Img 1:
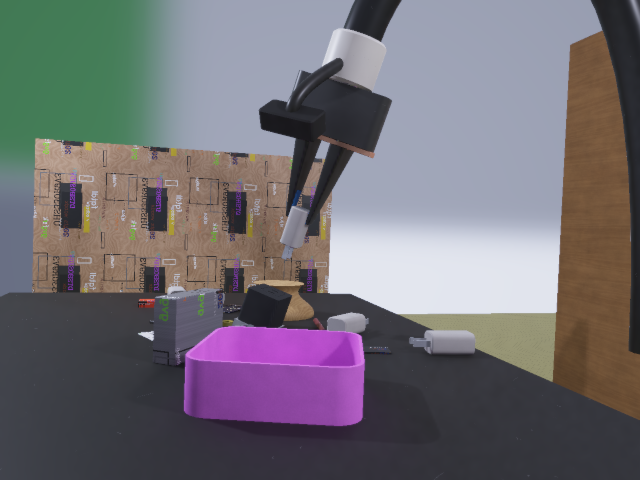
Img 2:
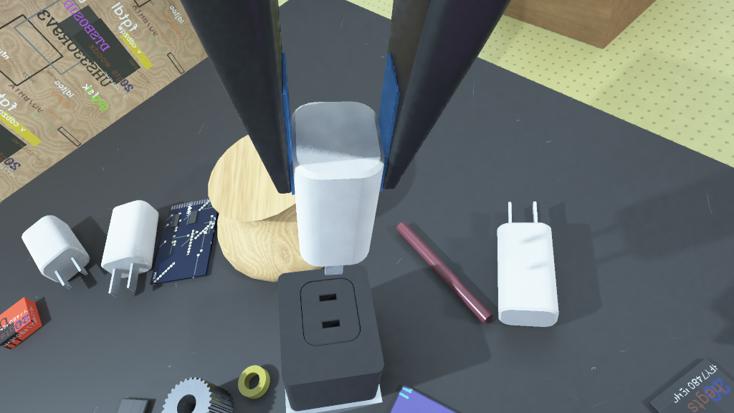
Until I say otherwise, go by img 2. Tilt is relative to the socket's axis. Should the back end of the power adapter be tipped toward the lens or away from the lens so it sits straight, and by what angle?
Away from the lens, 3°
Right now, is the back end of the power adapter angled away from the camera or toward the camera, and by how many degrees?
Toward the camera, 3 degrees
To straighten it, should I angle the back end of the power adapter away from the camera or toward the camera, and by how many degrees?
Away from the camera, 3 degrees
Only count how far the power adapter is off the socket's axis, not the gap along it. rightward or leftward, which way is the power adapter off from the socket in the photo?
rightward
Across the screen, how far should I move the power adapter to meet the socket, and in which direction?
1.3 mm to the left
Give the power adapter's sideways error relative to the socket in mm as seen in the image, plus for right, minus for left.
+1.3 mm
